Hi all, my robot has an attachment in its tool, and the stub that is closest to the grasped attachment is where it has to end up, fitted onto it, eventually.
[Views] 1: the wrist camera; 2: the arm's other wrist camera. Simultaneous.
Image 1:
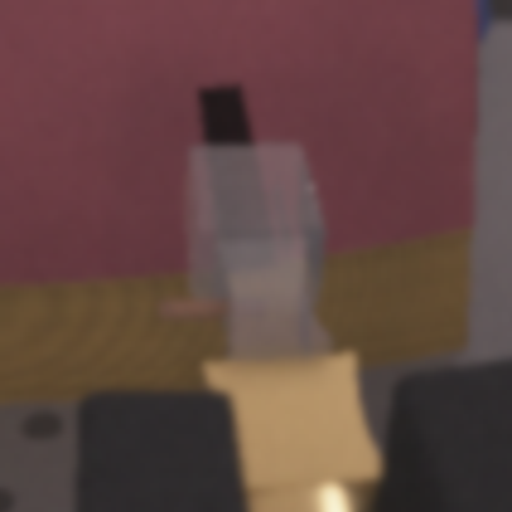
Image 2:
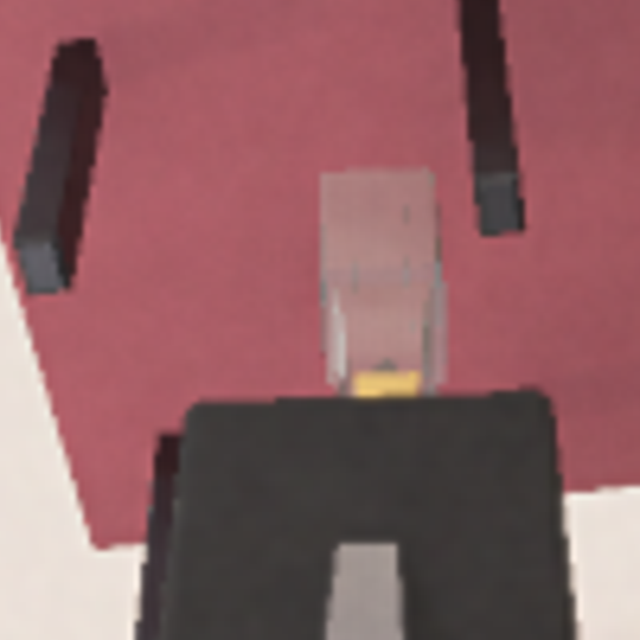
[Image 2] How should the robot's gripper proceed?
Turn the attachment 6 deg counterclockwise, as seen from its tail end. Move the attachment 10.3 mm right and 0.8 mm to the near side. Then push it straight on.
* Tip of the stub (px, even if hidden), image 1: (250, 259)
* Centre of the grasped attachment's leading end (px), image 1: (243, 183)
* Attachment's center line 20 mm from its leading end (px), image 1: (264, 304)
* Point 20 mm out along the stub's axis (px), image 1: (273, 383)
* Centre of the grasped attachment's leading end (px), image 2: (378, 228)
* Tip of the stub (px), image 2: (500, 209)
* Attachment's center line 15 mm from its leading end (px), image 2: (383, 327)
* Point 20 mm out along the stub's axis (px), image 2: (514, 342)
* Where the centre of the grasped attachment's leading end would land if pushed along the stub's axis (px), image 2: (378, 226)
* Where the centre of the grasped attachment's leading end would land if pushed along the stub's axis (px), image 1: (243, 181)
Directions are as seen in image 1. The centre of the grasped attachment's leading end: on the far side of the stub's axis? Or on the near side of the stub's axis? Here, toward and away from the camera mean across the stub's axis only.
Near side
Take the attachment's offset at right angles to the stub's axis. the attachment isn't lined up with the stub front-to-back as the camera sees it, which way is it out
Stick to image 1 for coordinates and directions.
forward, toward the camera
